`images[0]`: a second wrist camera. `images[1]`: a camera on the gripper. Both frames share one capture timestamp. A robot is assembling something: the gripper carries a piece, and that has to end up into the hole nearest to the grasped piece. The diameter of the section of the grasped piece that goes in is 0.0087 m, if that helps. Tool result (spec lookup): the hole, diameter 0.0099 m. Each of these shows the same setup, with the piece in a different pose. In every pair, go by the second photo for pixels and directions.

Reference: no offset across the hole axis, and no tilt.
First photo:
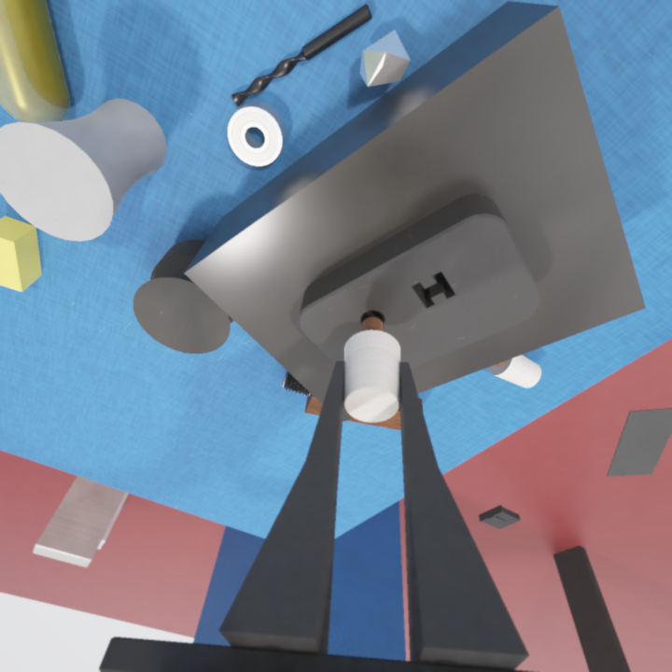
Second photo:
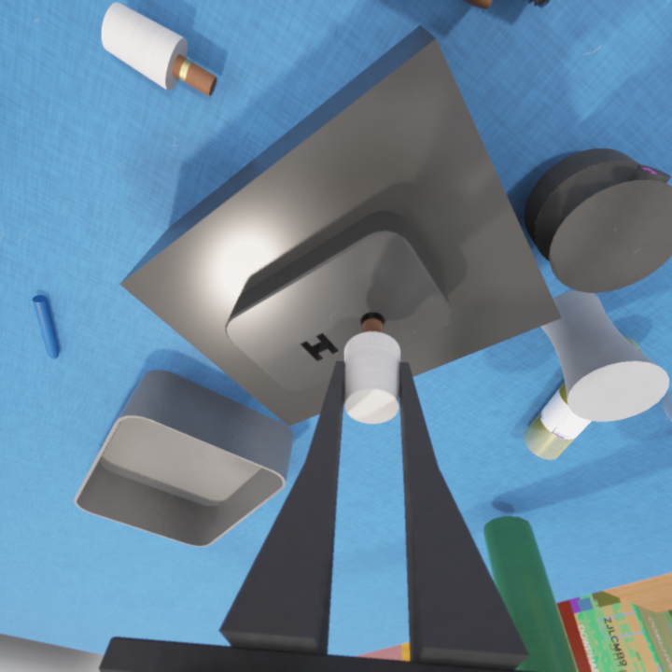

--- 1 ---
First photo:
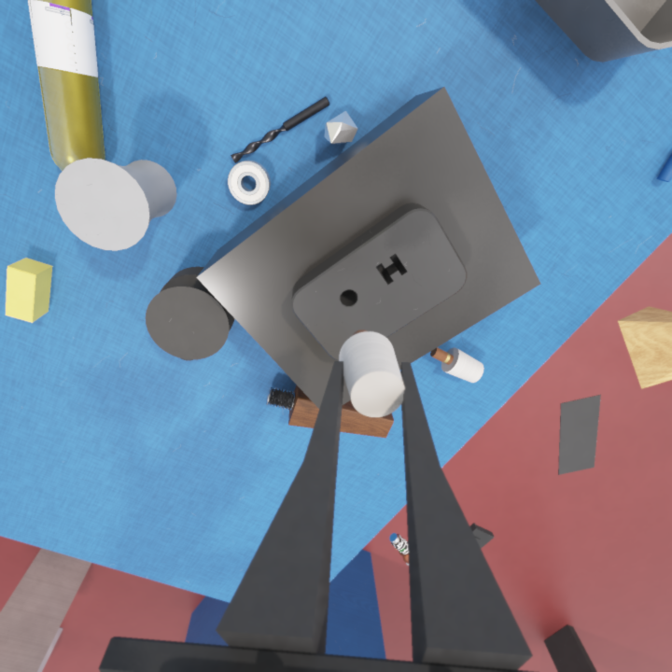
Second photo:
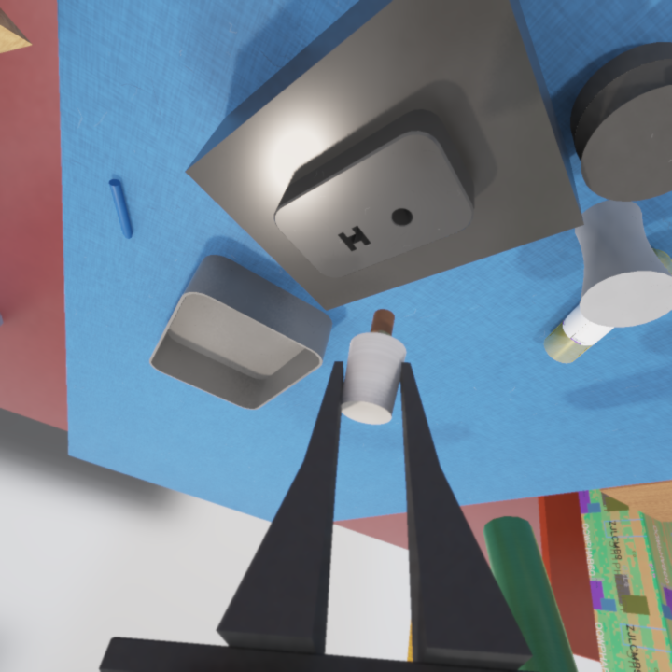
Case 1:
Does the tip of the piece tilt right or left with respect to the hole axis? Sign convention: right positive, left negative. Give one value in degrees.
1
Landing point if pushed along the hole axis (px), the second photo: (400, 225)
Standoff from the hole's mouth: 57 mm

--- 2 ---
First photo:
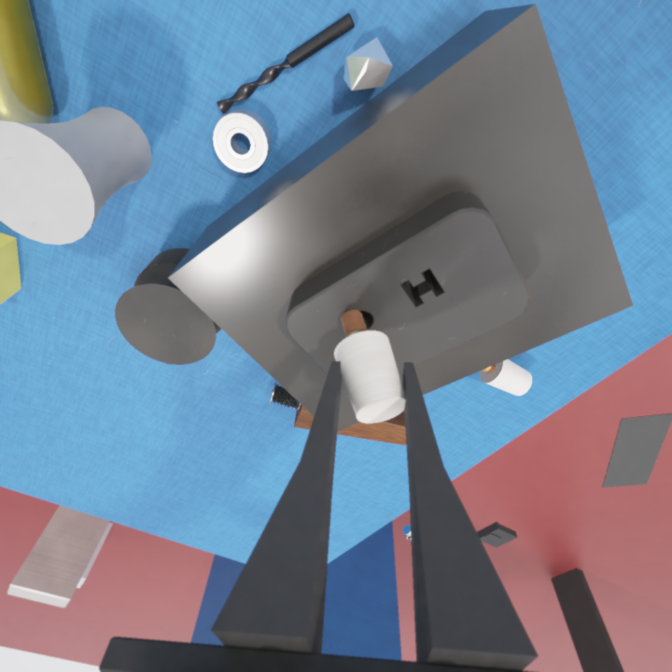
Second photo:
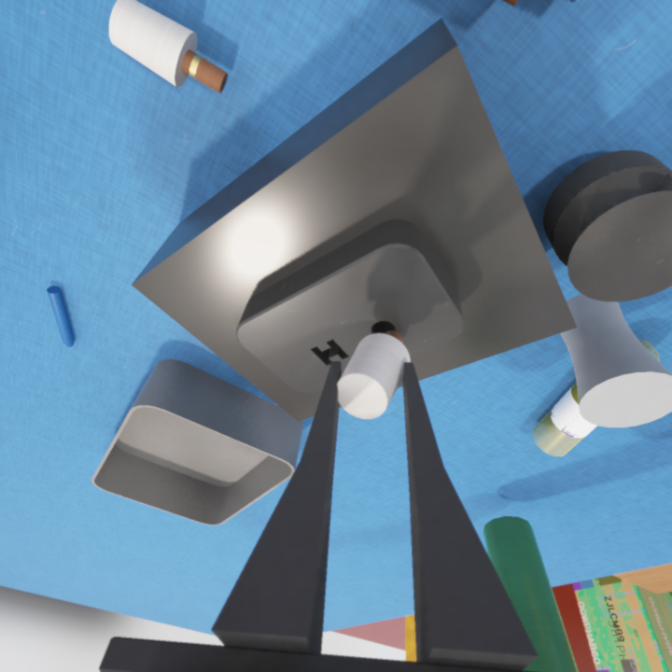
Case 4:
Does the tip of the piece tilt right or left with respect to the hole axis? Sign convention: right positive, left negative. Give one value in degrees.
14
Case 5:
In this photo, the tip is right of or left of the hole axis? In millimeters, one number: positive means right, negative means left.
4
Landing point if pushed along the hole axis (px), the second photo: (393, 336)
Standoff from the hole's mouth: 2 mm

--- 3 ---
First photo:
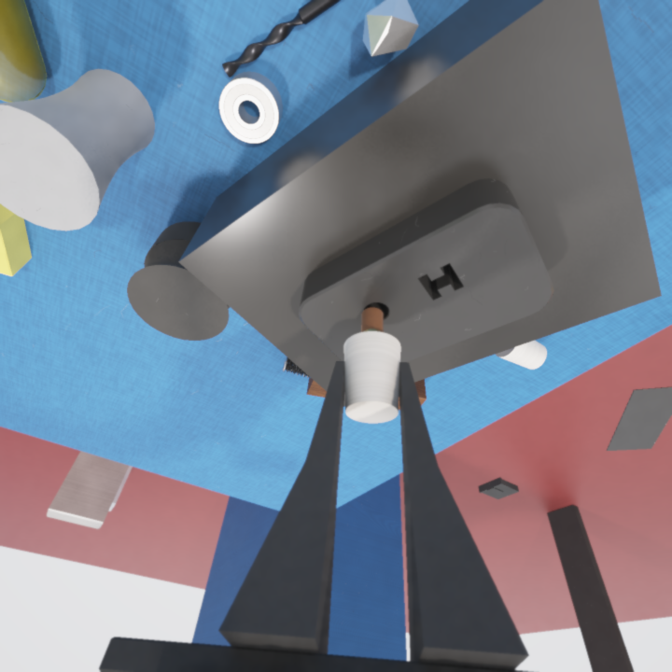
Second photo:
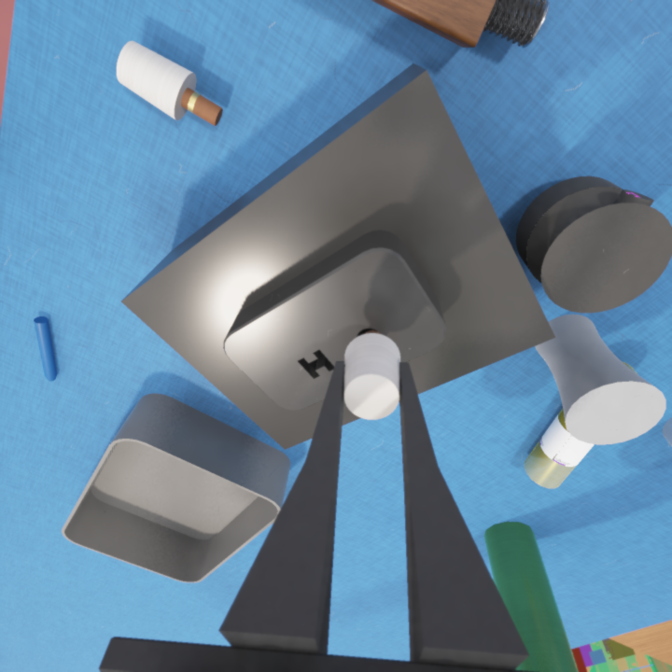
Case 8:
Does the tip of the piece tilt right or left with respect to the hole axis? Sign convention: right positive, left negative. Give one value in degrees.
0
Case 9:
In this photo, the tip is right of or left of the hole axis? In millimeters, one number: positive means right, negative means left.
2
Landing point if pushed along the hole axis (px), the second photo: (372, 338)
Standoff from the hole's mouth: 1 mm
